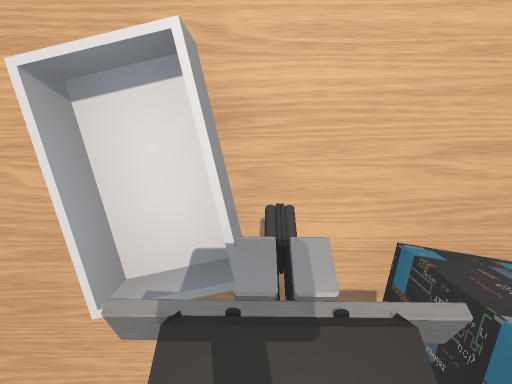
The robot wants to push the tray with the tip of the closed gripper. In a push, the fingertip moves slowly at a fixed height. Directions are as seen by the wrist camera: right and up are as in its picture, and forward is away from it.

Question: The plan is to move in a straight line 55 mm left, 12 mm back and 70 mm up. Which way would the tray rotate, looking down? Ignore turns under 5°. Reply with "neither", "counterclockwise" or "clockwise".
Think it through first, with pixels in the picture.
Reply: The push goes from (278, 218) to (147, 51).
In the picture, it goes mostly up.
The center of mass is at (149, 173). Projected to the push's height, it's at (136, 178).
The push's line passes right of the center of mass.
Pushing up, right of the center of mass, turns it counterclockwise.
Answer: counterclockwise

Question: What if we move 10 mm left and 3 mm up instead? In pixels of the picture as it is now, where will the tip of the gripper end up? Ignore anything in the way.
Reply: (257, 211)
